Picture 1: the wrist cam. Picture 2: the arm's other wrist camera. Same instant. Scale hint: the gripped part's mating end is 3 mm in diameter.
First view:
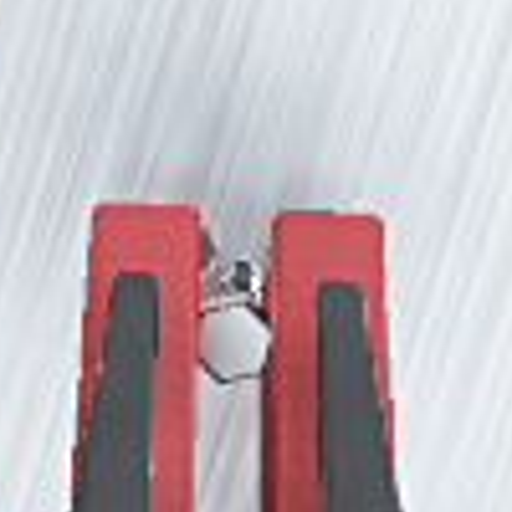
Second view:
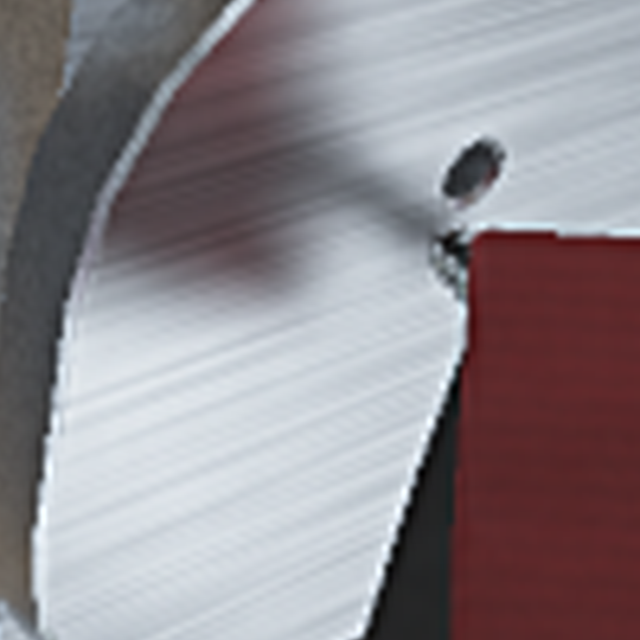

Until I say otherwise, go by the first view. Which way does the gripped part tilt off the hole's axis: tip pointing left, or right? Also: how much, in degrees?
2.9° right
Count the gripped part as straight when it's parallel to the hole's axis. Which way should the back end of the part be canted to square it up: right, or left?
It should be canted right.
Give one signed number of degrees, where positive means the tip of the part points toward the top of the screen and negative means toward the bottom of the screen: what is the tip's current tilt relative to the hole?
9.0
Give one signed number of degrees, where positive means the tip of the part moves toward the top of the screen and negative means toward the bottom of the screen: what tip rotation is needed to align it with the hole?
-9.0
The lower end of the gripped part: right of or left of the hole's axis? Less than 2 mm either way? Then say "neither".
Right
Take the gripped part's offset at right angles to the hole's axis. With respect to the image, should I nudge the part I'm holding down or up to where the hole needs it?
up
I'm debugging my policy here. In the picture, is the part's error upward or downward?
Downward
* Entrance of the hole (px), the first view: (189, 249)
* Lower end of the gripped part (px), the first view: (245, 280)
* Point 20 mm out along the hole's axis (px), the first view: (181, 262)
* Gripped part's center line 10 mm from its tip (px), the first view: (238, 313)
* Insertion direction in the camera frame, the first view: [0.01, -0.09, 1.00]
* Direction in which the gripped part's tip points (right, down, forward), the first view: [0.06, -0.25, 0.97]
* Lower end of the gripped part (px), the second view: (450, 250)
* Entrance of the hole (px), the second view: (473, 174)
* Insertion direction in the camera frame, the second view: [-0.69, -0.56, 0.45]
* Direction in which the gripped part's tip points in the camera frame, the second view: [-0.57, -0.61, 0.56]
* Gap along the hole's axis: 0.4 mm
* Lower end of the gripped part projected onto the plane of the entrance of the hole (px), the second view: (445, 246)
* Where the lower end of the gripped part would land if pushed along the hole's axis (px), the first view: (245, 279)
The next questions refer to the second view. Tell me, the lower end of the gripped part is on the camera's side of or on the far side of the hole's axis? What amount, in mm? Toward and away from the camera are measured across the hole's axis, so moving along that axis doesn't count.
2.0 mm to the far side
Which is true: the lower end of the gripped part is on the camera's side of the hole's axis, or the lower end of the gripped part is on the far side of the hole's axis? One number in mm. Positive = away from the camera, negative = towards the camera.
2.0
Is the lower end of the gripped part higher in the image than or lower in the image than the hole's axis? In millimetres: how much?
3.8 mm lower
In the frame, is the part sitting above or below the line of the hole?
Below
